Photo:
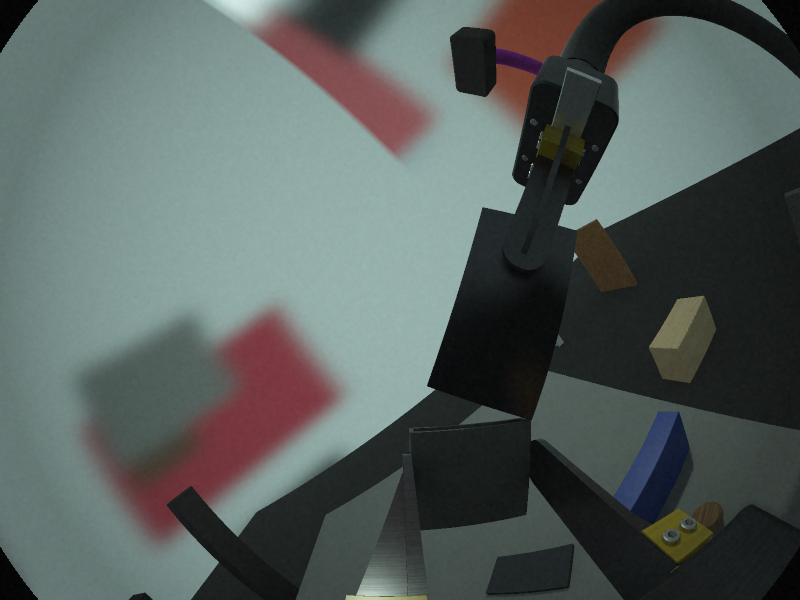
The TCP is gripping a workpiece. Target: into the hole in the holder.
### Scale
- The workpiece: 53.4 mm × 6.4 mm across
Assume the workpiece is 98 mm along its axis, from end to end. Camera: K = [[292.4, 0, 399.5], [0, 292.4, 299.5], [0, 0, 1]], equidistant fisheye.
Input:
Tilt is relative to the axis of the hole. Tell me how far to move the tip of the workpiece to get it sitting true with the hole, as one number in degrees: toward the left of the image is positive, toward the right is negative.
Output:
-21°
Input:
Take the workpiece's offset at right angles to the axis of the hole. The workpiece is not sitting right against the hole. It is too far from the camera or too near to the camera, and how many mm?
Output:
Too far from the camera, by 5.4 mm.
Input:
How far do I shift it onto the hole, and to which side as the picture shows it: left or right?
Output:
3.9 mm to the left
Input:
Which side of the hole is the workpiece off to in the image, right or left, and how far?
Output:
Right, 3.9 mm
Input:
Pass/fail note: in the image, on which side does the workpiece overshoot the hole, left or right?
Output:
Right
